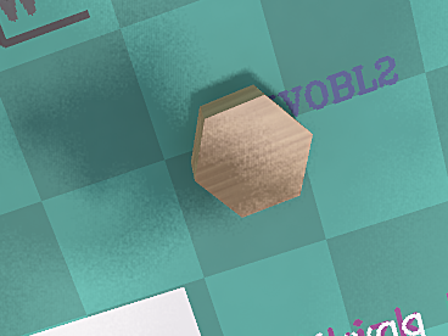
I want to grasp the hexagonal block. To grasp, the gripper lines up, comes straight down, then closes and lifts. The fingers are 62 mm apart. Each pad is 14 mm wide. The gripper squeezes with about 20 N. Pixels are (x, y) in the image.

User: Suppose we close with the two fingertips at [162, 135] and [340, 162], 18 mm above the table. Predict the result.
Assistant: It's held firmly, and lifts cleanly.
